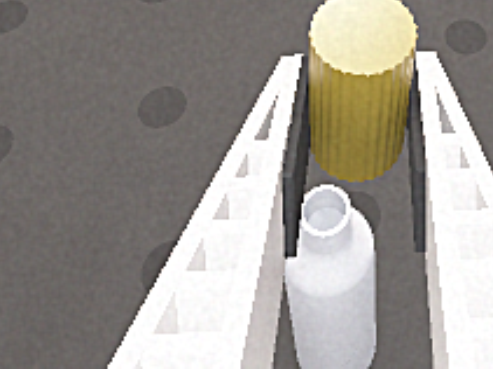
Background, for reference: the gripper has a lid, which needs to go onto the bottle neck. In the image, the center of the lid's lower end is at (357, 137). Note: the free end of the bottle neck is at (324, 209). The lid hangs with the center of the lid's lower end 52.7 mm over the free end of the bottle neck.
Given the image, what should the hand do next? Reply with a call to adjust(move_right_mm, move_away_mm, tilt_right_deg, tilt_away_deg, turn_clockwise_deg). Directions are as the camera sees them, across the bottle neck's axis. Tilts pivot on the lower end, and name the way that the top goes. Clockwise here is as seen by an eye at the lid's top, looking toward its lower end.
adjust(-7.5, 14.8, -3, 0, 0)
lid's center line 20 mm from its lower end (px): (361, 69)
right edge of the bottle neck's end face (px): (350, 206)
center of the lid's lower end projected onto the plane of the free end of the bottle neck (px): (361, 270)
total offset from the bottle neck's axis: 16.6 mm
